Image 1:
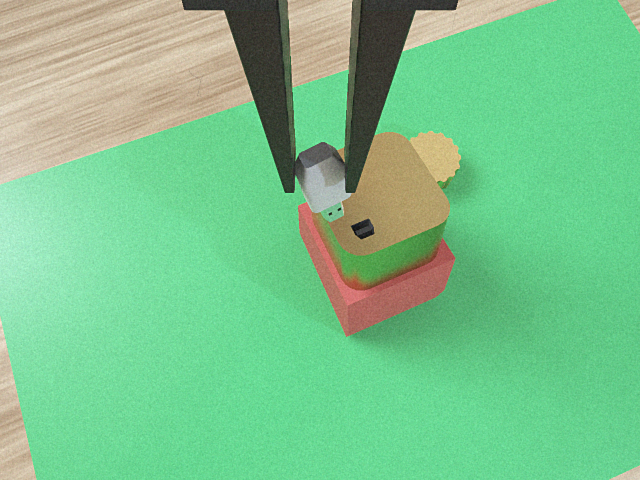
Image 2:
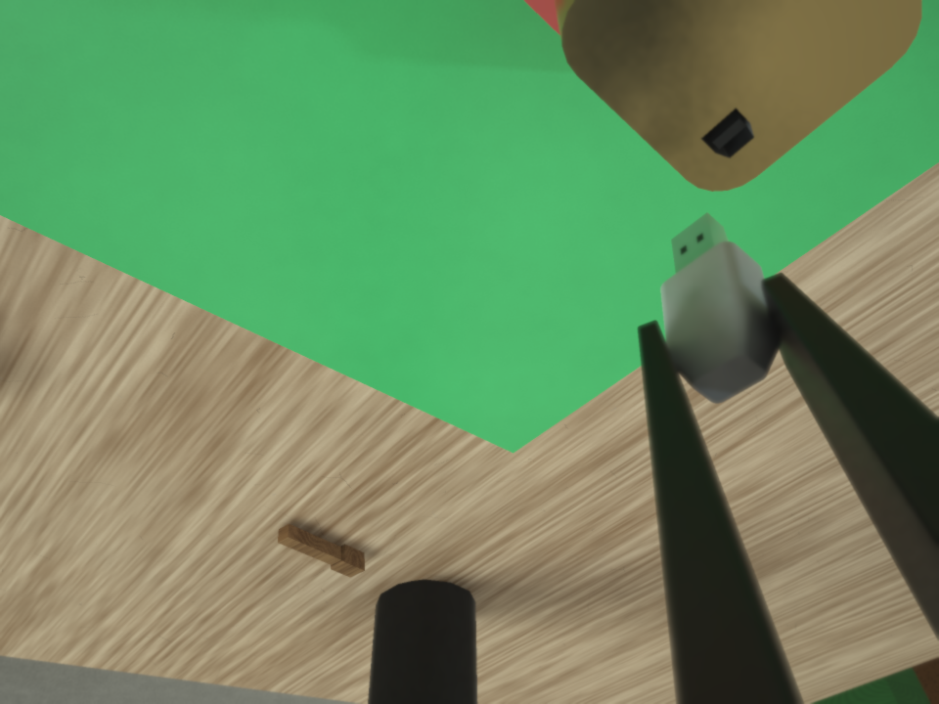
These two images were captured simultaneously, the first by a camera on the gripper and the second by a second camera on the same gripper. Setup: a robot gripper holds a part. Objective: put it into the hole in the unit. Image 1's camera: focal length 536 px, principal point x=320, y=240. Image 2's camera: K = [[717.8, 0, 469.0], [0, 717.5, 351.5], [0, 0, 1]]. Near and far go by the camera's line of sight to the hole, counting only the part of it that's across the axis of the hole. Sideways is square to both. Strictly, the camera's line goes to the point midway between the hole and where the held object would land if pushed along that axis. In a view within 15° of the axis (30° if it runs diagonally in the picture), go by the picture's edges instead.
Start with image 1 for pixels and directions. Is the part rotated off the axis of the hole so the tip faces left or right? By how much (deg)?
6° right
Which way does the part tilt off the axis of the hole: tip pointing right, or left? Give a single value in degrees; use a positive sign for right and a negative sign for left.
6
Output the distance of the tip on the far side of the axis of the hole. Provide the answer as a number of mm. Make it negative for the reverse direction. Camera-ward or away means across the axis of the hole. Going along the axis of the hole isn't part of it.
-4.9
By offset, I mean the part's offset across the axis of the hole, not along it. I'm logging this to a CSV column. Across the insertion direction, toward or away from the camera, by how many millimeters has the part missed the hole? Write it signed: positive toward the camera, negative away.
4.9
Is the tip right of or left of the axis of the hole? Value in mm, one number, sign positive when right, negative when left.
-11.5
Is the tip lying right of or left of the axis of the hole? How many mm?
11.5 mm left
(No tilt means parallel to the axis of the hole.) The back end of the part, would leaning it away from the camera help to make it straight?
Yes
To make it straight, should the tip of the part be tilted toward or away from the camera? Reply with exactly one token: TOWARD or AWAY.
TOWARD
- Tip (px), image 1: x=332, y=211
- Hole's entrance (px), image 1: x=363, y=229
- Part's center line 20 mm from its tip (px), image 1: x=323, y=182
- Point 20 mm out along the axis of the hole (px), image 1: x=364, y=202
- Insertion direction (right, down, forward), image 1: [0.07, 0.47, 0.88]
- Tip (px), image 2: x=702, y=237
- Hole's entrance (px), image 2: x=730, y=135
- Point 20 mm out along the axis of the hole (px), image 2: x=756, y=182
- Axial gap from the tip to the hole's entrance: 22.9 mm
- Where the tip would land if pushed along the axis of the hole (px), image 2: x=679, y=179
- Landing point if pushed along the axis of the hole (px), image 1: x=335, y=241
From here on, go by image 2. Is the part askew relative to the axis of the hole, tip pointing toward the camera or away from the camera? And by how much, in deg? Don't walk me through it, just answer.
2° toward
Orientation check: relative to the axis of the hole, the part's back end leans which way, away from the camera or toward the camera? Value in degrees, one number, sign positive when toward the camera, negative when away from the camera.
-2
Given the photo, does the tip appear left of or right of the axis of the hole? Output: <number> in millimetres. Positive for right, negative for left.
-12.0
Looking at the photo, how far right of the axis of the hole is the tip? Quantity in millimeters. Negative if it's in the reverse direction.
-12.0
